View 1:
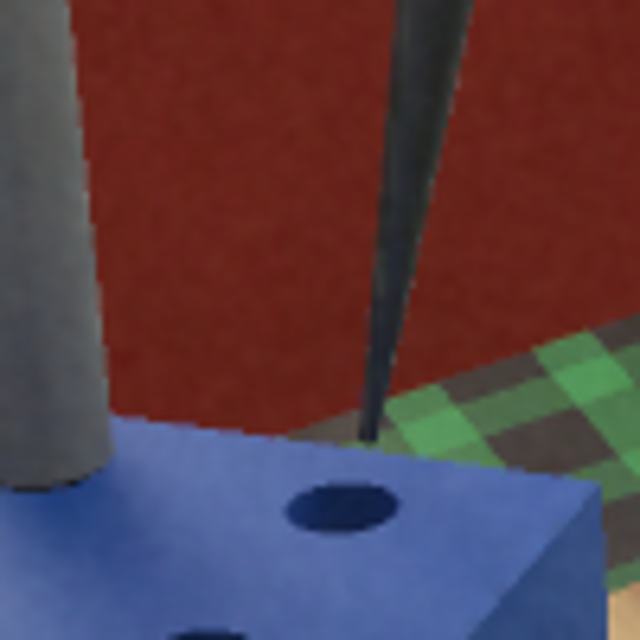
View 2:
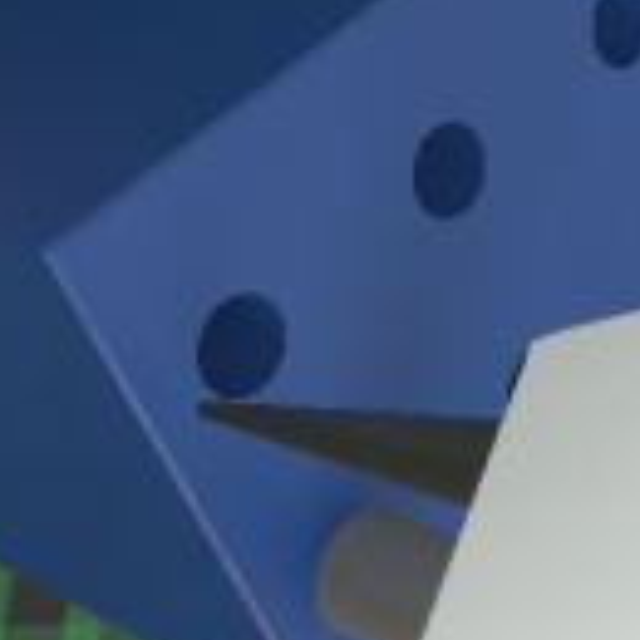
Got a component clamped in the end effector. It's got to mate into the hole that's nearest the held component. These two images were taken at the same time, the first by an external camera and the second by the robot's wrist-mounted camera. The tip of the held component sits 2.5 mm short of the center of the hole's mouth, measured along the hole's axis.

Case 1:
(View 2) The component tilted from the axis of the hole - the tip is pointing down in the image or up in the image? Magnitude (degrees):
Down, 5°
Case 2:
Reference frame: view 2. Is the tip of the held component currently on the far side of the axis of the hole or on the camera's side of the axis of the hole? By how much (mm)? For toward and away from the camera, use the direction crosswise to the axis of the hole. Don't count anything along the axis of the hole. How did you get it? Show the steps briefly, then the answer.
View 2: tip at (204, 410), hole at (242, 346)
View 1: tip at (368, 439), hole at (342, 508)
Let g be the gap along the axis, d the offset away from view 2's camera, and s the offset downward in view 2
s ≈ 5.3 mm
In view 2 it looks -1.1 mm out along the axis: 0.63 g + 0.78 d - 0.02 s = -1.1
In view 1 it looks 4.8 mm out along the axis: 0.9 g - 0.07 d + 0.44 s = 4.8
Solving: g = 2.5 mm, d = -3.3 mm
=> Camera's side, 3.3 mm
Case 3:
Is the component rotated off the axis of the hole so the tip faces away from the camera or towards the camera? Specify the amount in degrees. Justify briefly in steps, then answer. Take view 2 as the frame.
If it were straight, the component would be seen about 39° from end-on
It's seen about 28° from end-on
Its rear end leans 39 - 28 = 11° towards the camera, so its tip points away from the camera
=> Away, 11°
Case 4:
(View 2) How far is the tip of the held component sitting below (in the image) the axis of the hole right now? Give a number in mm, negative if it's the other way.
5.3
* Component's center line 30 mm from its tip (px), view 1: (425, 59)
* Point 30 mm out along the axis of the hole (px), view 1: (309, 116)
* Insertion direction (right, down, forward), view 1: [0.03, 0.84, 0.53]
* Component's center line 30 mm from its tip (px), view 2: (437, 455)
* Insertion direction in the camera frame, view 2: [-0.77, -0.16, 0.62]
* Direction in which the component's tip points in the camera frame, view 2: [-0.67, -0.02, 0.74]
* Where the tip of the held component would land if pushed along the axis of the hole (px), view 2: (184, 402)
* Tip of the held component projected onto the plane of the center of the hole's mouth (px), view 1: (370, 470)
